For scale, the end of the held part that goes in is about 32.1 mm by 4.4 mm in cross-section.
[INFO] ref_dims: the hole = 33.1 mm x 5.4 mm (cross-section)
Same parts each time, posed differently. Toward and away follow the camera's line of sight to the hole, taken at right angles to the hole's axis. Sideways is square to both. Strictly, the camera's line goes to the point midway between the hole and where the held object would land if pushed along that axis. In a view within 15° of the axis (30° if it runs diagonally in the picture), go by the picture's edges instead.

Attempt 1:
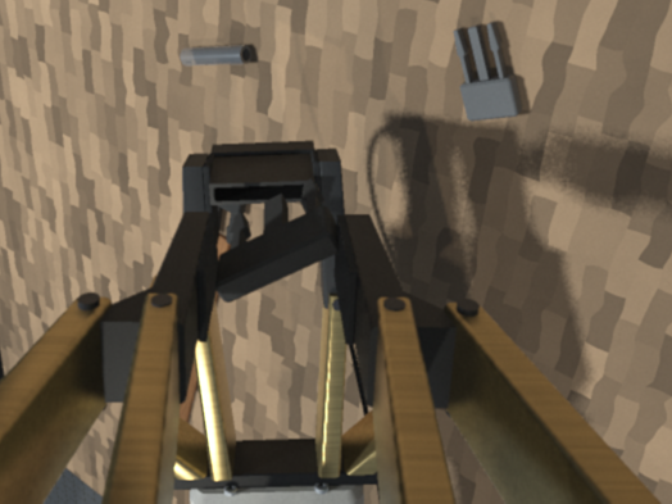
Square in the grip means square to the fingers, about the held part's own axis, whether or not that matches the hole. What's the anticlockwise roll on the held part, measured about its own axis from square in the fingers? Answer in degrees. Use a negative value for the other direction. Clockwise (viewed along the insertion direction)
29

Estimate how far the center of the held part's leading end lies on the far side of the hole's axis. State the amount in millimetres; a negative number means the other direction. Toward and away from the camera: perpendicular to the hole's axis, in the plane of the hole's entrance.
-2

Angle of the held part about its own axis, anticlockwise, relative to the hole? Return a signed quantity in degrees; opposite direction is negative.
26

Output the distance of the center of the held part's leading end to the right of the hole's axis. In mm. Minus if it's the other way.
5
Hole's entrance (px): (262, 193)
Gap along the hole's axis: 11 mm

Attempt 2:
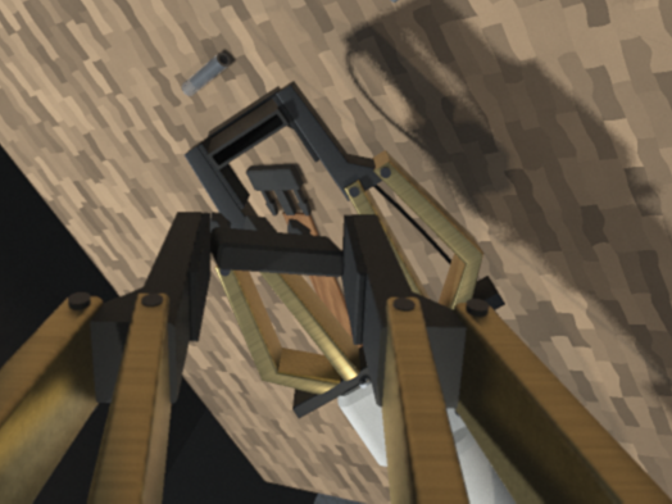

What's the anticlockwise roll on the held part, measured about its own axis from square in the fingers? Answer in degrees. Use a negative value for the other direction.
-8

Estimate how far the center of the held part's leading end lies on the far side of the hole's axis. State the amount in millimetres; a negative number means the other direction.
7

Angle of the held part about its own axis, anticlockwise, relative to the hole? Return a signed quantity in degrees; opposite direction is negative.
-44

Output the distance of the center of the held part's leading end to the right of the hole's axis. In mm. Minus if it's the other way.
5
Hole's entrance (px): (247, 140)
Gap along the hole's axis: 63 mm

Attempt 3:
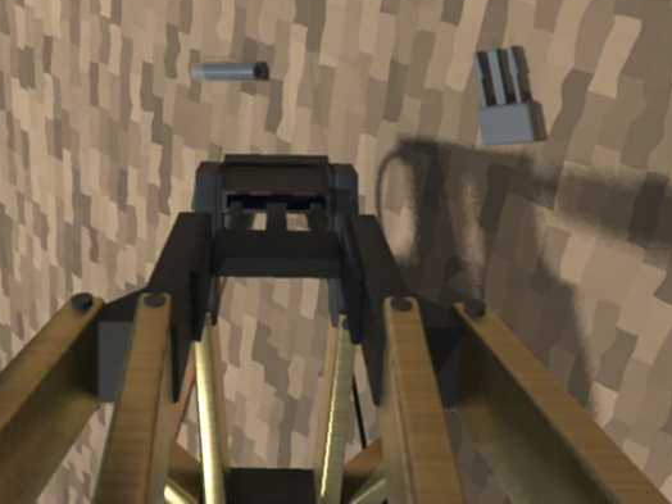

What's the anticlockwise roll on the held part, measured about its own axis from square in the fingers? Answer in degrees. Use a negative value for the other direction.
0

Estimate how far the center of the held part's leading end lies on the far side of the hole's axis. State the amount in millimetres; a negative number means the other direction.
0

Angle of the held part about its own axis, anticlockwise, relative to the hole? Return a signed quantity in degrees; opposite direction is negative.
0

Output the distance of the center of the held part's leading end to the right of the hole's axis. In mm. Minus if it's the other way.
0
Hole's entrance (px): (276, 202)
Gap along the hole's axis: 5 mm

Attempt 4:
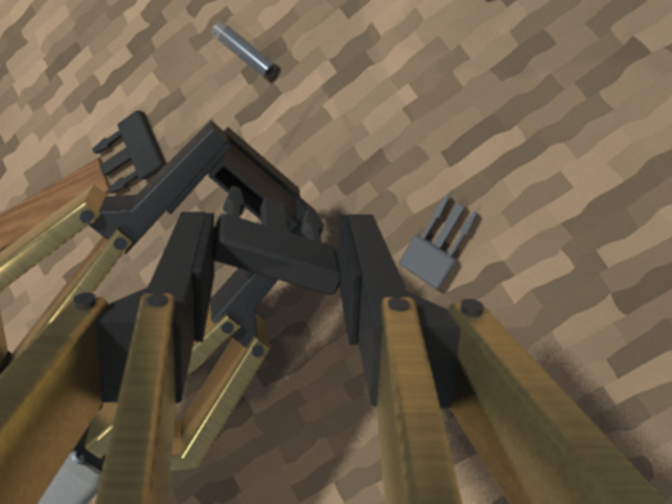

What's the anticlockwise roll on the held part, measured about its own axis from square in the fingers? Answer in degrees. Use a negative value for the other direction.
-19

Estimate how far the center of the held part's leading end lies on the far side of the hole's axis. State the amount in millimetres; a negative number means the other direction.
-7

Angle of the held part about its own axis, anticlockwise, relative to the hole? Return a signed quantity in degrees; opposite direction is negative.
23

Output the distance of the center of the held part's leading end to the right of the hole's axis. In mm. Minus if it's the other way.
6
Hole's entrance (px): (253, 200)
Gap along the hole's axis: 18 mm

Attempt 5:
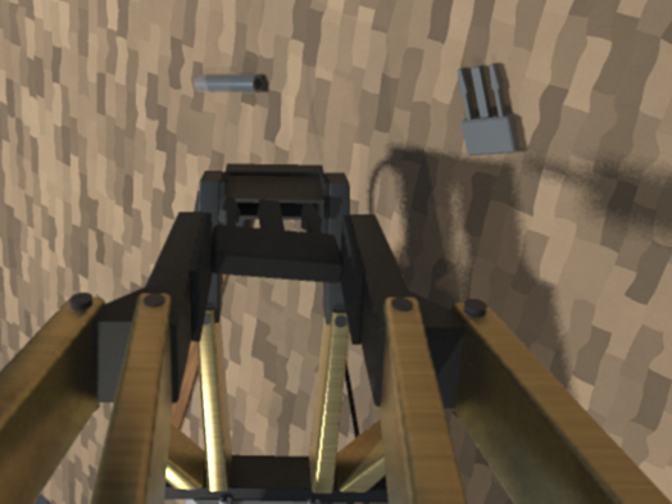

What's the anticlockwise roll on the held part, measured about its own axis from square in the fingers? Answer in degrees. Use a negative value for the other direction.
-7

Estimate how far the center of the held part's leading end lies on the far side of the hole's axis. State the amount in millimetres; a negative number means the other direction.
-11

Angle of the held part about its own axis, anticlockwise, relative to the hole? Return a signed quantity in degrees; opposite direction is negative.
-7

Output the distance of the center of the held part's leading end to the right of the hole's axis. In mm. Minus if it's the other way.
-2
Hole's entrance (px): (274, 209)
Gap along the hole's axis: 22 mm

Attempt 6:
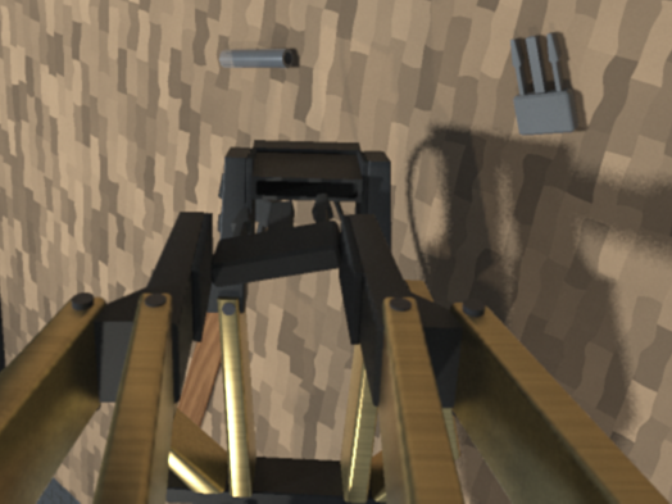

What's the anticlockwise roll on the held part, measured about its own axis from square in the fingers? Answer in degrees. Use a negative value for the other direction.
14

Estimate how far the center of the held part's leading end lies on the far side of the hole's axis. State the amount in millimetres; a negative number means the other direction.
5

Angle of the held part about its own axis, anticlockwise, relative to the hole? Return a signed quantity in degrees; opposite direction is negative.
14

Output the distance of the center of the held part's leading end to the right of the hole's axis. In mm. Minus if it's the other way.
-7
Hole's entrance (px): (306, 189)
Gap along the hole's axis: 3 mm

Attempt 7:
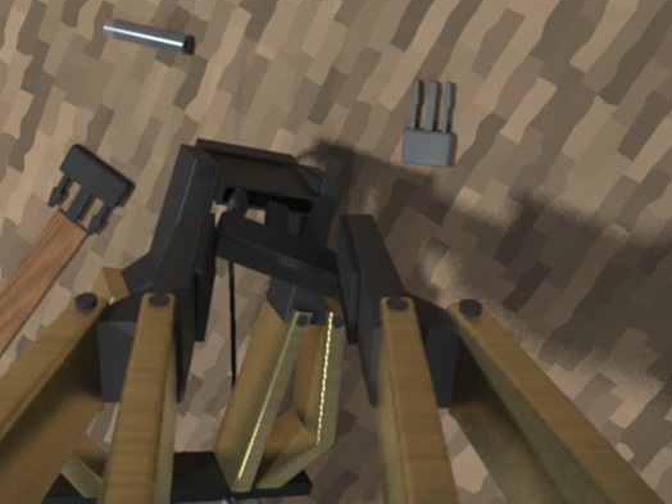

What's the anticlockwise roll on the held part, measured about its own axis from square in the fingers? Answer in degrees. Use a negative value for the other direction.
-22

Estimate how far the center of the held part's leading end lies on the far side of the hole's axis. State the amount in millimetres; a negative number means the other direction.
0

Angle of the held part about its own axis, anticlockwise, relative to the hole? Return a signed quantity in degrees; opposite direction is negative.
-4

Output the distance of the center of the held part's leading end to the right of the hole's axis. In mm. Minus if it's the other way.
0
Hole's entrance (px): (269, 201)
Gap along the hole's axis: 6 mm

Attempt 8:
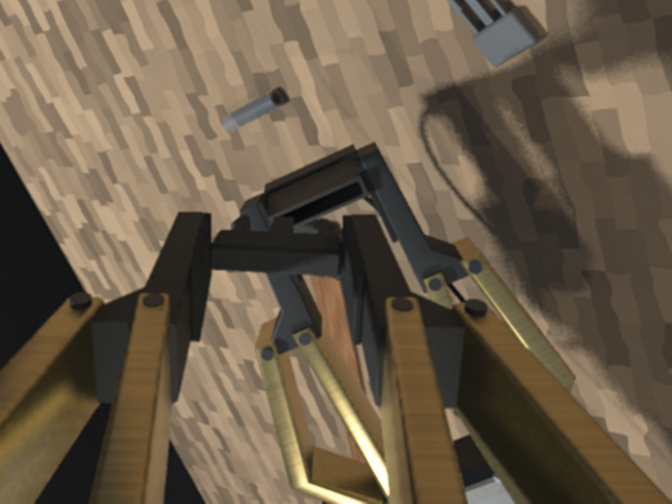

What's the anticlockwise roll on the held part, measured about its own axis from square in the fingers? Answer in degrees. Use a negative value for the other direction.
0

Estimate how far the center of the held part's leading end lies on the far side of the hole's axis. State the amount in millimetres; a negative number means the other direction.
-2

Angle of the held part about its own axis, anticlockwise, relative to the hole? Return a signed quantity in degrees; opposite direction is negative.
-27

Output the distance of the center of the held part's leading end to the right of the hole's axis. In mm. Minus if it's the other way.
-12
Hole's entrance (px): (318, 206)
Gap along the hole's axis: 17 mm
